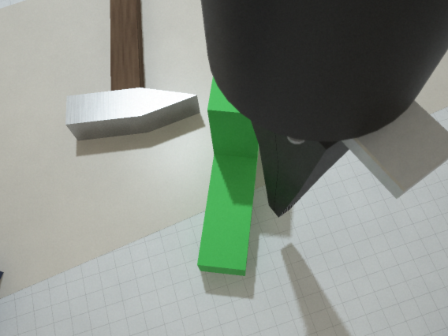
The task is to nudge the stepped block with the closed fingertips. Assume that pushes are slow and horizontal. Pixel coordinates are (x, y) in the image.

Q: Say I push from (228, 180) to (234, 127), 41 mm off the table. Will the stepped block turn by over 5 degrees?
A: No.
